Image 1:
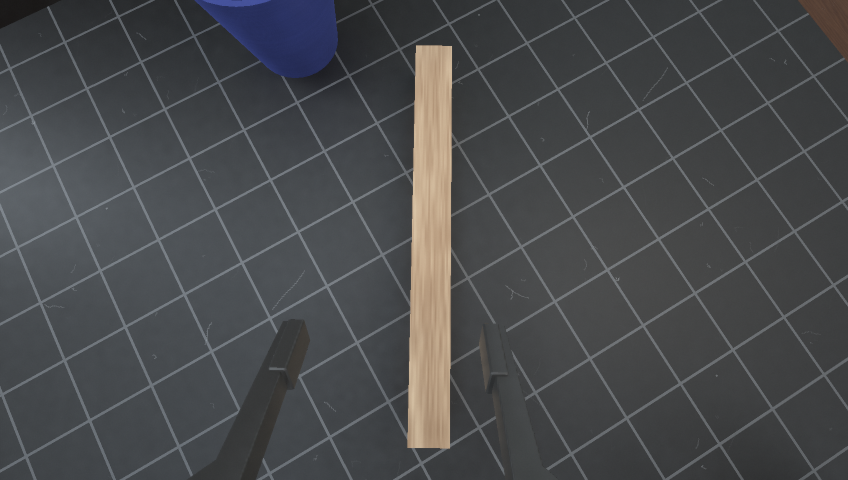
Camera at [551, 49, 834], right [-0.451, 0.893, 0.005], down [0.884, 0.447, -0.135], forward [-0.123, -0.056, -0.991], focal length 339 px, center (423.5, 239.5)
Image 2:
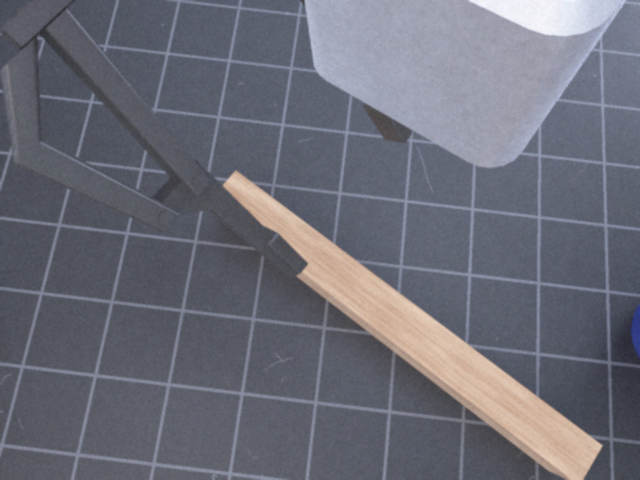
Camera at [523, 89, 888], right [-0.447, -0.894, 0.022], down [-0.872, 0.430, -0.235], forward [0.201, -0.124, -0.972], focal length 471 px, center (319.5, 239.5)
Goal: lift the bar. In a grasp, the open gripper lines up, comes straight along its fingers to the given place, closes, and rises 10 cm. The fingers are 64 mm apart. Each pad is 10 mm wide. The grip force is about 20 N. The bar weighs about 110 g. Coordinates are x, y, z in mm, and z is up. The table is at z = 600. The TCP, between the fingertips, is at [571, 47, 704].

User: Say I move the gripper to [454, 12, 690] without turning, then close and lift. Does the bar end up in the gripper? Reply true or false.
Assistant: false

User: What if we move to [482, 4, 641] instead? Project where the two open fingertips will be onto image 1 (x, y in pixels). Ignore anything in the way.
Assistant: [352, 144] and [460, 147]

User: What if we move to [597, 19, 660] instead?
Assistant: [261, 340] and [390, 342]

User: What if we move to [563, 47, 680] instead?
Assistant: [334, 306] and [478, 309]

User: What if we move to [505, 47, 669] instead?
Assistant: [396, 200] and [524, 203]

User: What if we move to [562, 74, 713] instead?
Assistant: [380, 346] and [565, 350]

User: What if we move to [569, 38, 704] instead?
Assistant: [286, 314] and [458, 318]
